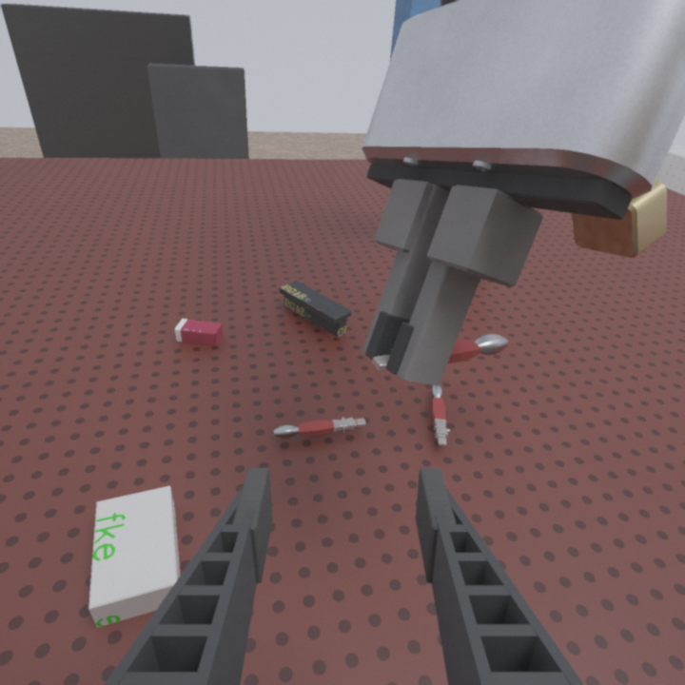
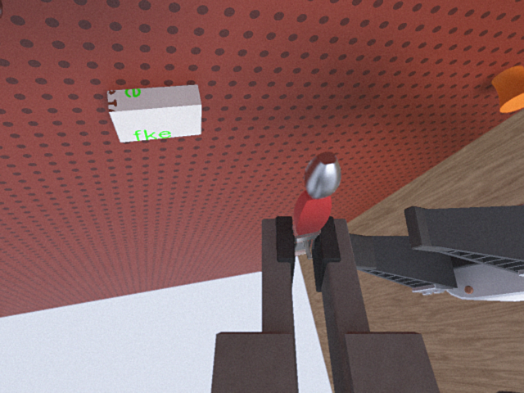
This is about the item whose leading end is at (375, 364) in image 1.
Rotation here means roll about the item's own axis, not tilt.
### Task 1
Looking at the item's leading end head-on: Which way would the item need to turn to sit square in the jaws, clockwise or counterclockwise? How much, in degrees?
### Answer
Counterclockwise, 12°

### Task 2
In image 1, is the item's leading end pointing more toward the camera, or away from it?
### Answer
Toward

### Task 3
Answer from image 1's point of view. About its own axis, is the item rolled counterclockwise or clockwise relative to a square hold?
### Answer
Clockwise
